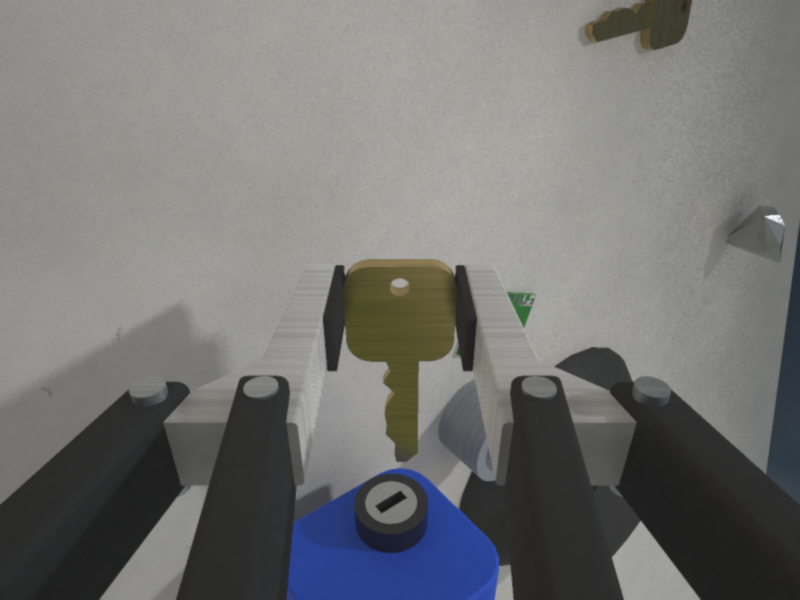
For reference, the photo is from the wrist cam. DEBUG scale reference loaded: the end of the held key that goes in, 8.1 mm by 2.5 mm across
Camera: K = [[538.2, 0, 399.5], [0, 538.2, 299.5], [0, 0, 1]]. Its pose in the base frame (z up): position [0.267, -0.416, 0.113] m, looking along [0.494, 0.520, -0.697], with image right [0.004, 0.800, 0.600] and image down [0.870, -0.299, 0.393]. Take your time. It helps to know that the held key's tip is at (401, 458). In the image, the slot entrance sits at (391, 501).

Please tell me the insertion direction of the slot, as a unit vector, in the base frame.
[1.00, 0.00, 0.00]

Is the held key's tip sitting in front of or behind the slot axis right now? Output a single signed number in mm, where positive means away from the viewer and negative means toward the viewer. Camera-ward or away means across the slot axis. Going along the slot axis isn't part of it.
-3

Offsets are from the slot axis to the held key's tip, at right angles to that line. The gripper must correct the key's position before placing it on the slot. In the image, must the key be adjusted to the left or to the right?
To the left

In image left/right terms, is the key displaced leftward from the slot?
No

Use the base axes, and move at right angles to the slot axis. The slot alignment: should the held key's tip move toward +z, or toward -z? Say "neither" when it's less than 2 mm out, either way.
-z

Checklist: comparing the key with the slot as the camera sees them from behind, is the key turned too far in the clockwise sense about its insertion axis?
Yes

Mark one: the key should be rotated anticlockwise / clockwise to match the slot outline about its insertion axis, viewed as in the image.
anticlockwise

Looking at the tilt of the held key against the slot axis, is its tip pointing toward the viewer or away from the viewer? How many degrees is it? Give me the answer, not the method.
0 degrees

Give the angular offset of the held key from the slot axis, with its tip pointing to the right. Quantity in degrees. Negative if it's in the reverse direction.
0

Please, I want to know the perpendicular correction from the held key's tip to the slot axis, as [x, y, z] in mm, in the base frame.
[0.0, -0.2, -4.4]
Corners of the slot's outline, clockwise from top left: (374, 506), (400, 490), (407, 497), (381, 513)
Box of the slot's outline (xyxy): [374, 490, 407, 513]
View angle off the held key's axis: 44 degrees
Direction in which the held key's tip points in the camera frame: [0.01, 0.87, 0.50]
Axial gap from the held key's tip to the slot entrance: 20 mm
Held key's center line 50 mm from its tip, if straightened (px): (400, 280)
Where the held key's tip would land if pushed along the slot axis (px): (401, 512)
